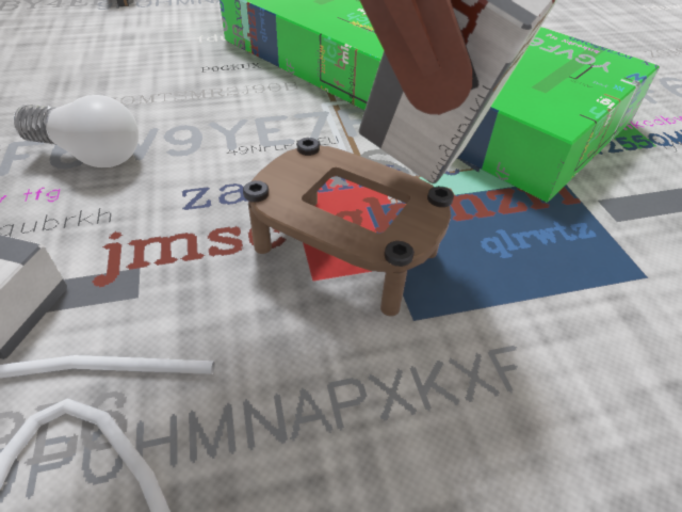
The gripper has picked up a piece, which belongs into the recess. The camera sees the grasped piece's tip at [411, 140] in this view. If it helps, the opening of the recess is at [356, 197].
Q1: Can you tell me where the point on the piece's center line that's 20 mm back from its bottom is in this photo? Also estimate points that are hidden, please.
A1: [440, 80]

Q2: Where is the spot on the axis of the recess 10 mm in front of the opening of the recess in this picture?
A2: [358, 165]

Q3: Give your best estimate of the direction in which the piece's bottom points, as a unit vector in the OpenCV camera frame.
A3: [-0.18, 0.44, 0.88]

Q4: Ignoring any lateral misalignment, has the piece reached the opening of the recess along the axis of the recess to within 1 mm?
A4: no

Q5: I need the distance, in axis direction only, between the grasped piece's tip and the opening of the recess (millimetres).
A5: 12.1

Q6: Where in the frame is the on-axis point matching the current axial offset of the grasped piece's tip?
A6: [358, 158]

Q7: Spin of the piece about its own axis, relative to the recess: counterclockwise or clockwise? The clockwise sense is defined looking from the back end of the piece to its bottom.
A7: clockwise

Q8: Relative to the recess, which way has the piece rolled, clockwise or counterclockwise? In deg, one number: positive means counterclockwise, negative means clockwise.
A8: -2.9

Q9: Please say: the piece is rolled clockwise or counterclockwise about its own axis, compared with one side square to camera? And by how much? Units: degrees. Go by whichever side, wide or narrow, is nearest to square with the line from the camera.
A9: 12.5 degrees clockwise

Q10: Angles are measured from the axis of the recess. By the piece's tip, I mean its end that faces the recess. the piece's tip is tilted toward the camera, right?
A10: no

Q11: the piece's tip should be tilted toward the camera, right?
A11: yes

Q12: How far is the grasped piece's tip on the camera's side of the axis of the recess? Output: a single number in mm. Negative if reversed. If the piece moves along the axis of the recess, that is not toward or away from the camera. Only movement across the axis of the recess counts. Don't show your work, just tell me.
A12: -9.7

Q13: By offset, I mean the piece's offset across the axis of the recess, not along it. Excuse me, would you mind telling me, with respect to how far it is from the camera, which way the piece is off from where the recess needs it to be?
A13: Too far from the camera

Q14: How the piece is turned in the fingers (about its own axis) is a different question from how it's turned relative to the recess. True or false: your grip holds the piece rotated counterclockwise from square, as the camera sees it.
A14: False

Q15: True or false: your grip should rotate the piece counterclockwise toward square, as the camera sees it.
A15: True

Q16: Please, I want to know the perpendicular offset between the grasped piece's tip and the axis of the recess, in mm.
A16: 15.6
